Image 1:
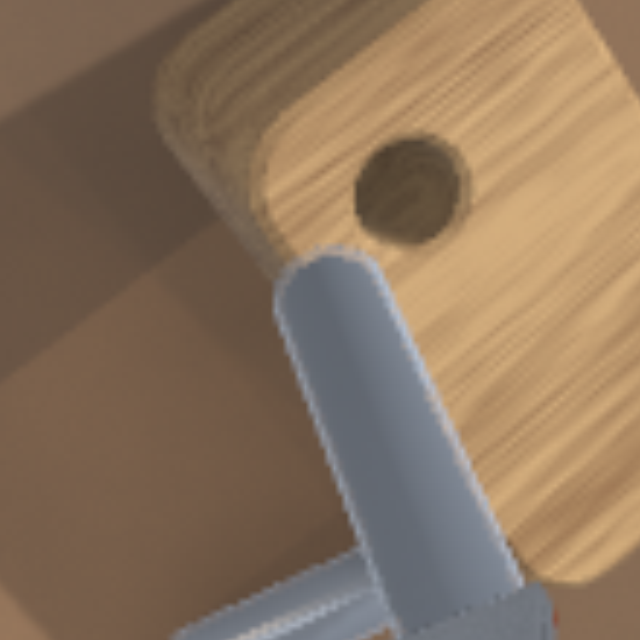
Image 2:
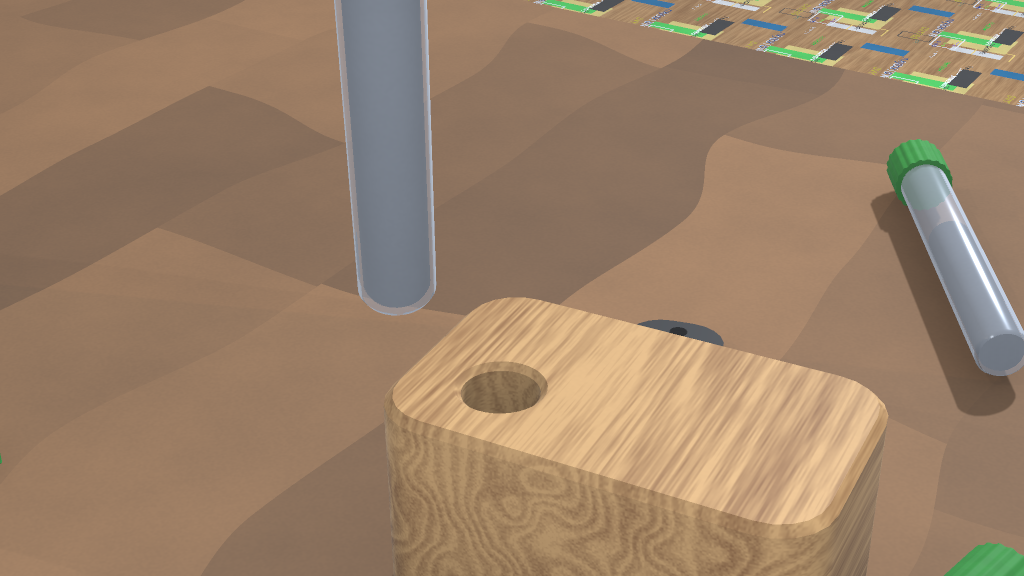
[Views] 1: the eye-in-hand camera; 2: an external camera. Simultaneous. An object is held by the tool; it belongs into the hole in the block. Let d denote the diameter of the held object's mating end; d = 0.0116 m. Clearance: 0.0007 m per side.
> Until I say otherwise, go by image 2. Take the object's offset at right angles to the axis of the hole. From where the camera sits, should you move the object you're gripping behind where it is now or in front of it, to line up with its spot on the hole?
Behind
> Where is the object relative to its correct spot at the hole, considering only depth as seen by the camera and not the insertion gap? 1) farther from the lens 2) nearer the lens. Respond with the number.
2
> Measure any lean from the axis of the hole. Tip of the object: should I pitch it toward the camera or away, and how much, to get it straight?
Toward, 15°
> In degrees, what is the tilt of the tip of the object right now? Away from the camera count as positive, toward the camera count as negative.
+15°
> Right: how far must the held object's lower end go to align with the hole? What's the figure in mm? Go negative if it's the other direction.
15.5
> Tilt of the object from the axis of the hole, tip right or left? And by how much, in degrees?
0 degrees
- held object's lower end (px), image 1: (327,290)
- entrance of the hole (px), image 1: (410,196)
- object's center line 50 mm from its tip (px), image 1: (454,597)
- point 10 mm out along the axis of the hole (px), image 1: (443,220)
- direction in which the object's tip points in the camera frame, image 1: [-0.30, -0.47, 0.83]
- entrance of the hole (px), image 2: (500,386)
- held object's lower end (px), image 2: (397,290)
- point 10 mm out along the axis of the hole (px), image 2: (500,333)
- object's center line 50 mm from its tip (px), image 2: (380,5)
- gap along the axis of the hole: 23.8 mm
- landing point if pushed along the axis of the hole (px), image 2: (404,423)
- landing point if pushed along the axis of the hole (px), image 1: (258,226)
